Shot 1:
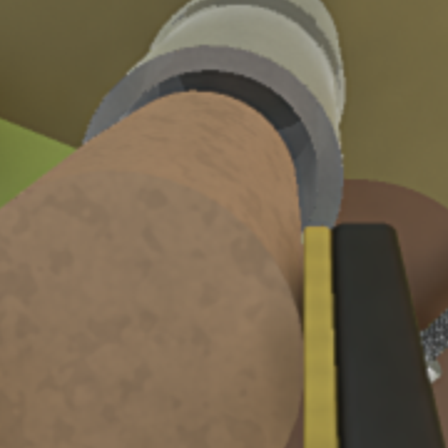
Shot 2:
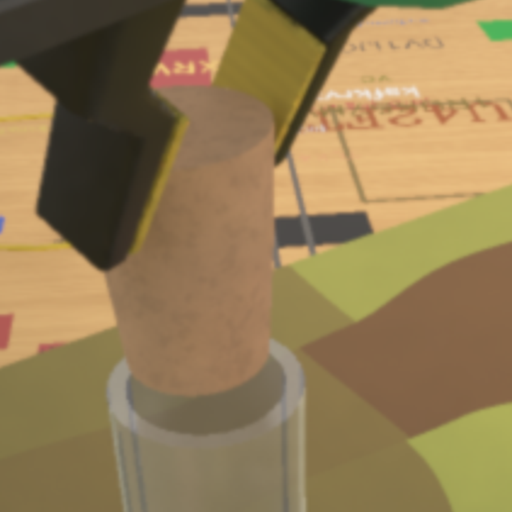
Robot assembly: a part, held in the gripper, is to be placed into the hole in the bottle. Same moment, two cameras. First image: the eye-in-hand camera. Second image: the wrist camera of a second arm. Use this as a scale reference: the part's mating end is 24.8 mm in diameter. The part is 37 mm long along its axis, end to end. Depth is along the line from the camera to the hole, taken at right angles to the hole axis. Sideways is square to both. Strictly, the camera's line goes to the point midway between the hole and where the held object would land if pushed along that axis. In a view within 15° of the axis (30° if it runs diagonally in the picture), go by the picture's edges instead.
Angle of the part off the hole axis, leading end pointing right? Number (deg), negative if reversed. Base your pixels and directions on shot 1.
1.5
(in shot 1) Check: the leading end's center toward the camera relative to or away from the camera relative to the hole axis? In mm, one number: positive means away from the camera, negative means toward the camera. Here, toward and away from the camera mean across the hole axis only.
-0.2
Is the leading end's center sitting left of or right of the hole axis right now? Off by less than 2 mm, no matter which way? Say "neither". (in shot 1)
neither
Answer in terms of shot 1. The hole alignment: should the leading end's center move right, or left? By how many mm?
right, 0.9 mm
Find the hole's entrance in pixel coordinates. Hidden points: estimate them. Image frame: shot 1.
[210, 177]
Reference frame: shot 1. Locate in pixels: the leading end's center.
[197, 190]
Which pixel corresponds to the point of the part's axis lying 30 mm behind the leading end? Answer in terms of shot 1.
[136, 314]
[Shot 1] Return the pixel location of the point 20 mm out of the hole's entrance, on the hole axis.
[186, 242]
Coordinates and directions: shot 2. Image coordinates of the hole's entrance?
[206, 382]
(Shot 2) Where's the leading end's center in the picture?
[197, 350]
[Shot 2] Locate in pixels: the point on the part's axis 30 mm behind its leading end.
[178, 172]
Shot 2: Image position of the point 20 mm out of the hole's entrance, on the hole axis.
[197, 273]
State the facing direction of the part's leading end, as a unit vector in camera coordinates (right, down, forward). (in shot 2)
[0.04, 0.79, 0.61]
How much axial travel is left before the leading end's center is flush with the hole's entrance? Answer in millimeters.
6.4 mm
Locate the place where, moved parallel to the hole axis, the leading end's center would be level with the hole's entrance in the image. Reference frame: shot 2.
[200, 383]
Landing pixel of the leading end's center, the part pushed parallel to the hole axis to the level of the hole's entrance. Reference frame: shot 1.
[204, 172]
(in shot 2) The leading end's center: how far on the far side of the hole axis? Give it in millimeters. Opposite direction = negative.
-0.2
